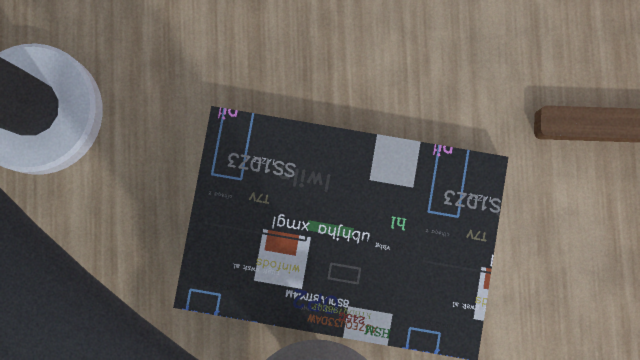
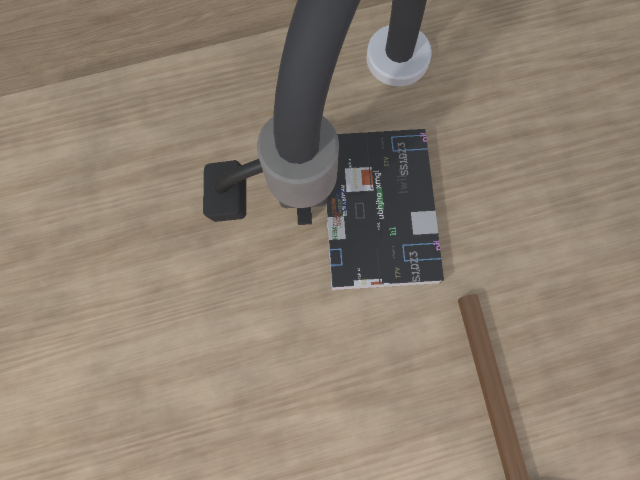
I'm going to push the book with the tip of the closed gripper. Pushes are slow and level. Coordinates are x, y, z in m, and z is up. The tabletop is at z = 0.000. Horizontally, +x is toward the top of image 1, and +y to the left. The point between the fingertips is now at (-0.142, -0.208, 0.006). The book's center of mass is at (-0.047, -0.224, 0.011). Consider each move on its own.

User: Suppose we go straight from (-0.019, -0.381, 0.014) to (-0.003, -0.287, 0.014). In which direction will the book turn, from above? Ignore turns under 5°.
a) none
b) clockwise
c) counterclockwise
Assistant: c

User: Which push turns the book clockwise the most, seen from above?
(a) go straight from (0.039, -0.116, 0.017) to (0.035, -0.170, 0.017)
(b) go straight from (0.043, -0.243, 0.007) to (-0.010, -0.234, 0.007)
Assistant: (a)

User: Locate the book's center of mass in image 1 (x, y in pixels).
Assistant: (341, 232)

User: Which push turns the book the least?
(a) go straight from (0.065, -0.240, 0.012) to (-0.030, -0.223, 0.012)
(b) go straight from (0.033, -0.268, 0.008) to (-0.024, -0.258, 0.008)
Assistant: (a)

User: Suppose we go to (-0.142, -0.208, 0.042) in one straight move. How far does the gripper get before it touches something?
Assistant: All the way

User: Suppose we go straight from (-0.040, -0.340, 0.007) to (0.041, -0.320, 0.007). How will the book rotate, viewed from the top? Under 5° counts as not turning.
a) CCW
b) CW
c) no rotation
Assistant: a

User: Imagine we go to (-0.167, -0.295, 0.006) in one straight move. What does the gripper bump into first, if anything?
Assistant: Nothing

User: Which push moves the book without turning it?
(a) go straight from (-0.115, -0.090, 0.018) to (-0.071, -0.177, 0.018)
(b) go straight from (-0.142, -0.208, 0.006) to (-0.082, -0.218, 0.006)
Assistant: (b)

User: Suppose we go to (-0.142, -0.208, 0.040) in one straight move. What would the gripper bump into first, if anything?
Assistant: Nothing
